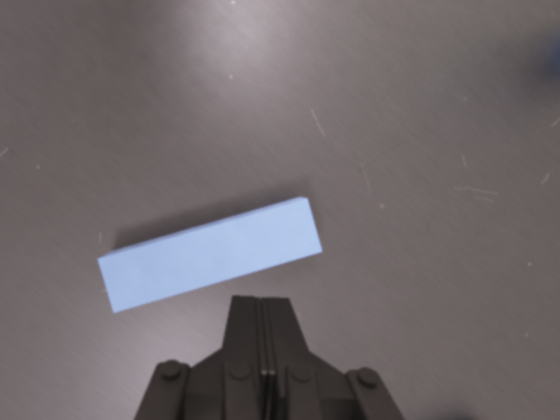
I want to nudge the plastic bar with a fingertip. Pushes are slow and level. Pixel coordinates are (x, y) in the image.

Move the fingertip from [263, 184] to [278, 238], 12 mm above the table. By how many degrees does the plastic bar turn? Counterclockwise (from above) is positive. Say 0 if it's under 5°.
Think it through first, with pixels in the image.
In the image, it goes mostly down.
The center of mass is at [212, 251].
The push's line passes right of the center of mass.
Pushing down, right of the center of mass, turns it clockwise.
Answer: -25
